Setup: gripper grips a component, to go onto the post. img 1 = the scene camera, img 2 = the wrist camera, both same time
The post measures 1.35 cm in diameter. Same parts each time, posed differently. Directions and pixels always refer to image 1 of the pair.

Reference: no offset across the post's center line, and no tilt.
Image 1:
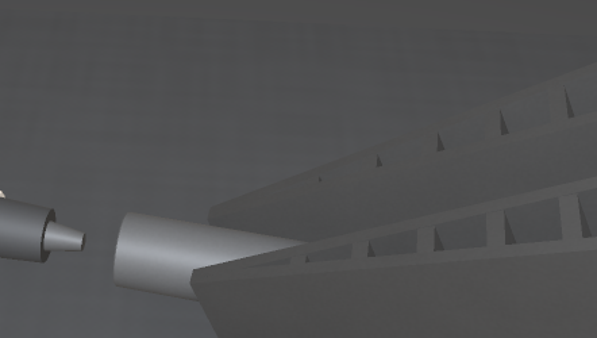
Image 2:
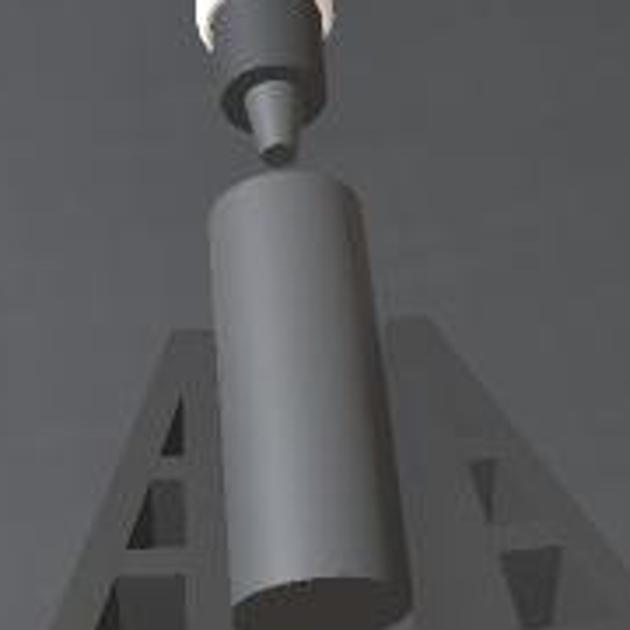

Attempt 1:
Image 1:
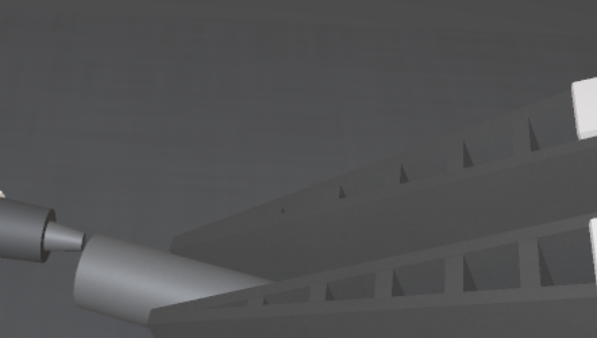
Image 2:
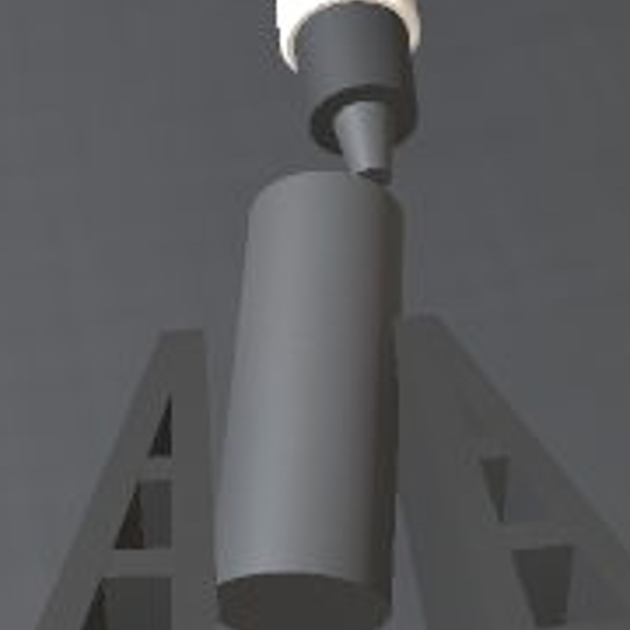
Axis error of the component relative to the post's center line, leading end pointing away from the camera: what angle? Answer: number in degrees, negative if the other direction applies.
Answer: 7
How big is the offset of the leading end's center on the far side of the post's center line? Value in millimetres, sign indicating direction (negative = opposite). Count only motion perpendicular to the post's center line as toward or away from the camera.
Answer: -1.2
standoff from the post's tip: 2.2 mm

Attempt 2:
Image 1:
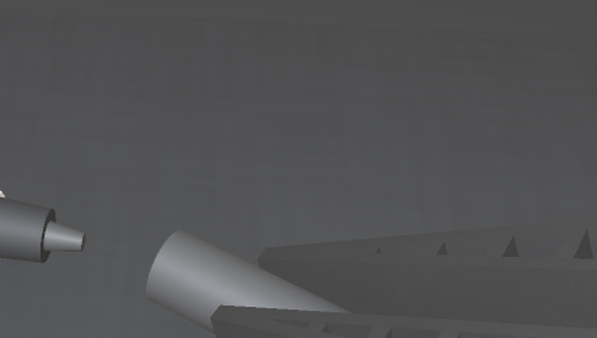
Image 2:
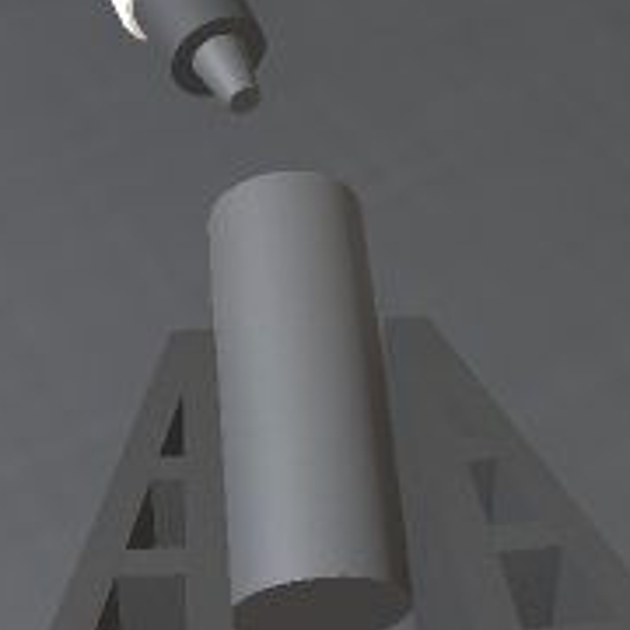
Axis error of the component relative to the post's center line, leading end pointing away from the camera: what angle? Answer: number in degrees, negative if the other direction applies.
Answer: 11
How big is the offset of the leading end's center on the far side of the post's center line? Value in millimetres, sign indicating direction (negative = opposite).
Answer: -2.7
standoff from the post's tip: 19.1 mm

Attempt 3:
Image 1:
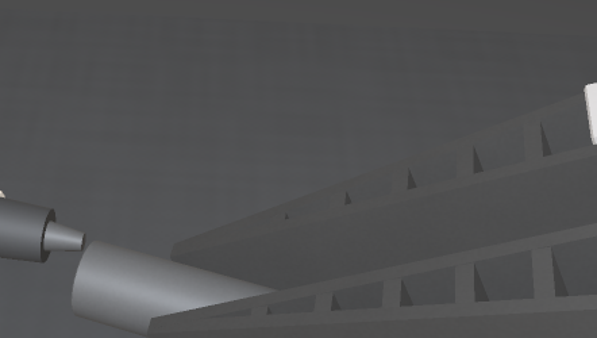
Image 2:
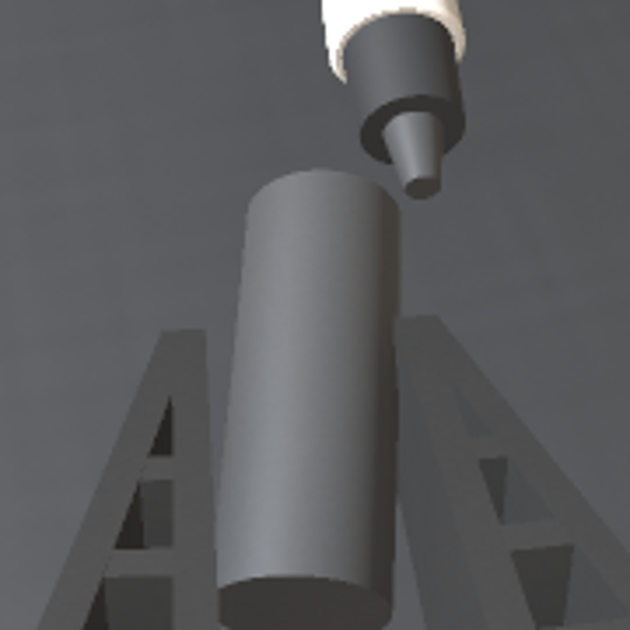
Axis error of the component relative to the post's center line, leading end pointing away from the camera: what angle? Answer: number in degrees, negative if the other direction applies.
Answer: 6
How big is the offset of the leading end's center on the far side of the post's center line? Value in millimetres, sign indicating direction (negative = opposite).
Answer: -8.4
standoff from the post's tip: 3.5 mm
